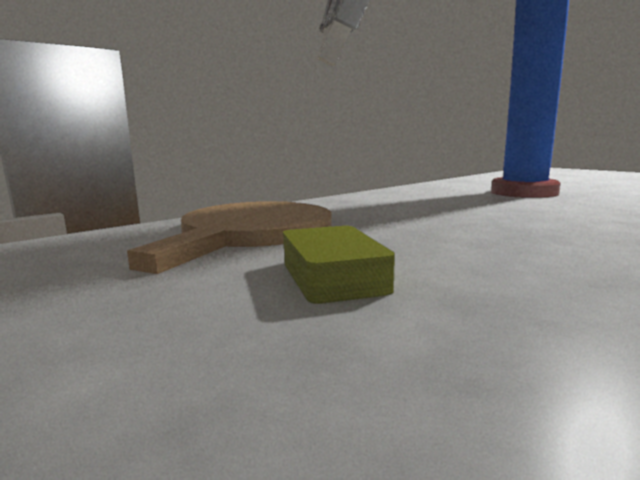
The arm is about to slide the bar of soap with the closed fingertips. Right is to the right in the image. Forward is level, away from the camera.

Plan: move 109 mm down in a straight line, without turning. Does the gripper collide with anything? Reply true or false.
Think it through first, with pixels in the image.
Path of the gripper's tip: (325, 61) to (327, 192)
Height above the table: 147 mm to 38 mm
Nothing is in the way.
Answer: false
